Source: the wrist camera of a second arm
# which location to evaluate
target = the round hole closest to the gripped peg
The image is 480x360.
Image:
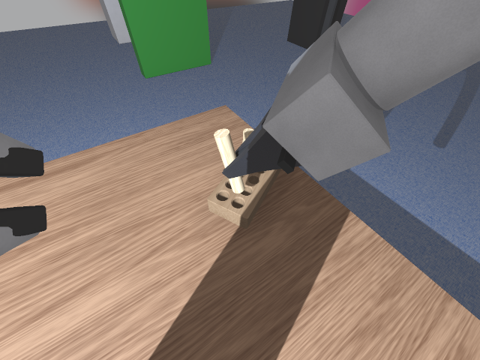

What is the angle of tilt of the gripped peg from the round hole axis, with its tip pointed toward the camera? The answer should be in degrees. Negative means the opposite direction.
3.7
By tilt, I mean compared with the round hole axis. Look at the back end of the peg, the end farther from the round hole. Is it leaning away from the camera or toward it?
Away
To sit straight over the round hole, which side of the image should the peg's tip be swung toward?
Left
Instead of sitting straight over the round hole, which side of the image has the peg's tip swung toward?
Right
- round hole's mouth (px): (238, 202)
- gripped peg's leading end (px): (238, 188)
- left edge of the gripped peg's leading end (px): (232, 189)
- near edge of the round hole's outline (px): (238, 207)
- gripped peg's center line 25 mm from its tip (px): (234, 174)
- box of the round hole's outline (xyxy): [232, 197, 244, 207]
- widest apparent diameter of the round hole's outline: 12 px
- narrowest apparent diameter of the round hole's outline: 10 px
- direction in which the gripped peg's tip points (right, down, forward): [0.20, 0.69, 0.69]
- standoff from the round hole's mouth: 31.3 mm
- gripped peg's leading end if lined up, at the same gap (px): (238, 188)
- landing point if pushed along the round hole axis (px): (238, 202)
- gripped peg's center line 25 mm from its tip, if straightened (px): (238, 175)
